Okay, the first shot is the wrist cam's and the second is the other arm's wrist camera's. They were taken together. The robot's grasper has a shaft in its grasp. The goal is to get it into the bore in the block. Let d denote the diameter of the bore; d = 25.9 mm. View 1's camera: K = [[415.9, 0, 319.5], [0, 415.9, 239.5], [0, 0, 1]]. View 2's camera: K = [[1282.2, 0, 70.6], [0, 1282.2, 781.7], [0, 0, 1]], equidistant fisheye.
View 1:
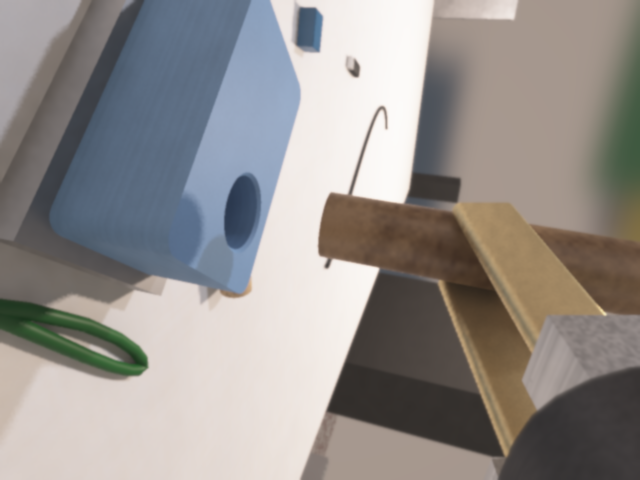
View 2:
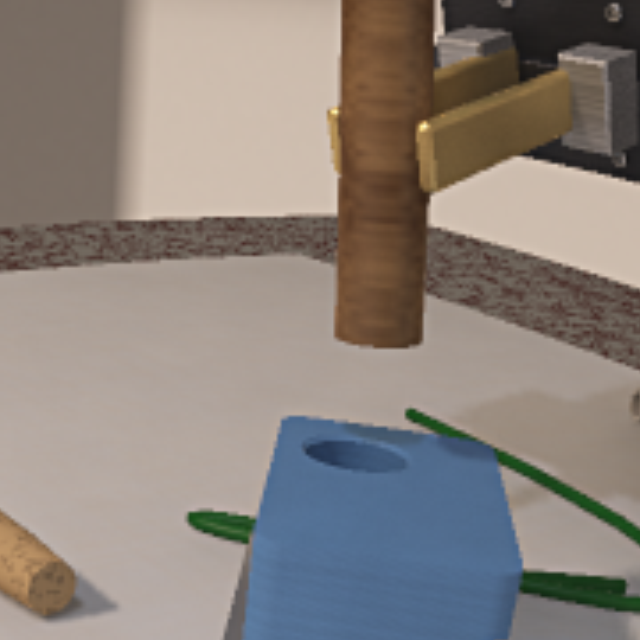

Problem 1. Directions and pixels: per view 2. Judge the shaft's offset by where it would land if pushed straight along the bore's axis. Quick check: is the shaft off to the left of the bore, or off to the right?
It's off to the right.

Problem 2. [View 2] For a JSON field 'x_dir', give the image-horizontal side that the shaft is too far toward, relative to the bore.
right

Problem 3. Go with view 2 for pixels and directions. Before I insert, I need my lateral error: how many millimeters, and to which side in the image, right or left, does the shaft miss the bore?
1.7 mm, right

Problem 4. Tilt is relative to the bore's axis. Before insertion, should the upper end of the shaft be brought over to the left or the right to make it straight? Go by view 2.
right
